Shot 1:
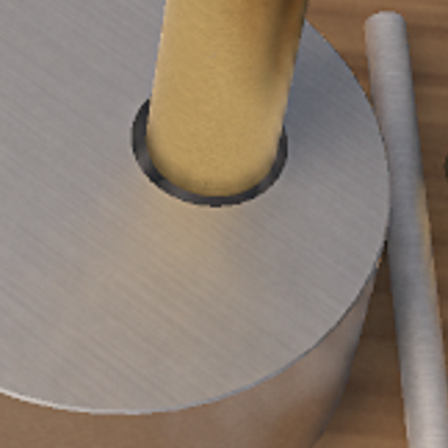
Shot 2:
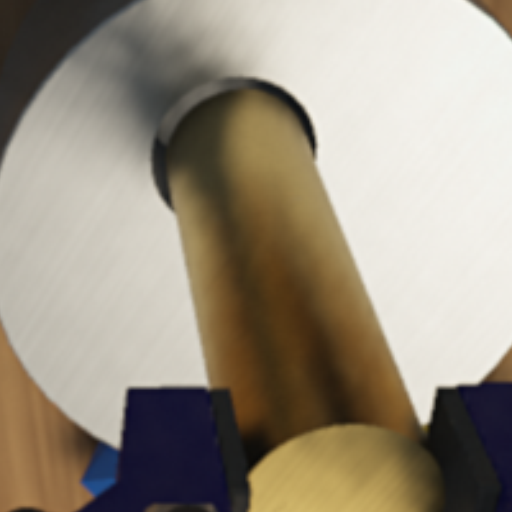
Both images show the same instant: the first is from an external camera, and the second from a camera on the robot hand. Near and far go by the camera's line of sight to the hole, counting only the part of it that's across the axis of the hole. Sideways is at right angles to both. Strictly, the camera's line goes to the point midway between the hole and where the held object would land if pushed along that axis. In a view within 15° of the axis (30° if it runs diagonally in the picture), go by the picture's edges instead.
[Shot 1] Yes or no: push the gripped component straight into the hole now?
Yes. It's lined up and straight, so push it straight in.
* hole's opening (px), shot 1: (209, 141)
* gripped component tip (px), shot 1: (211, 142)
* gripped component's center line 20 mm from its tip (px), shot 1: (224, 71)
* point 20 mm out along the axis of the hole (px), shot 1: (222, 71)
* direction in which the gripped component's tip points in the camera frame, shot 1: [-0.06, 0.65, 0.76]
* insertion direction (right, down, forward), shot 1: [-0.06, 0.65, 0.76]
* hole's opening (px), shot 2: (234, 157)
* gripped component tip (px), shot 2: (235, 156)
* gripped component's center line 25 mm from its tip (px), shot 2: (256, 228)
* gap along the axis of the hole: 0 mm
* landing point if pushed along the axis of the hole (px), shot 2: (235, 156)
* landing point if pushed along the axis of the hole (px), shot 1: (211, 142)
